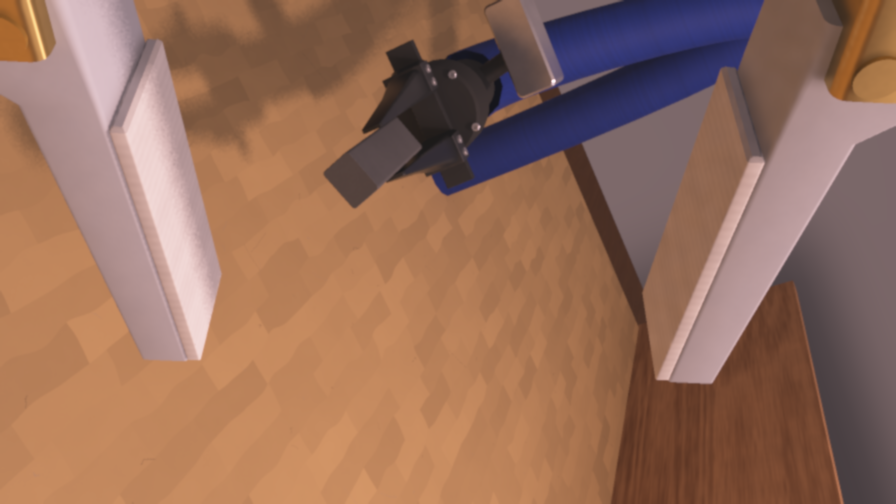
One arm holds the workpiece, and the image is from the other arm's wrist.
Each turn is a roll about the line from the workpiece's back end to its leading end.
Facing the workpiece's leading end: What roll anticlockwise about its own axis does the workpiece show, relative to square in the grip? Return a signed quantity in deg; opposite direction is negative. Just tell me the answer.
17
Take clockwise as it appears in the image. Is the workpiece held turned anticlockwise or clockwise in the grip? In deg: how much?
17° anticlockwise
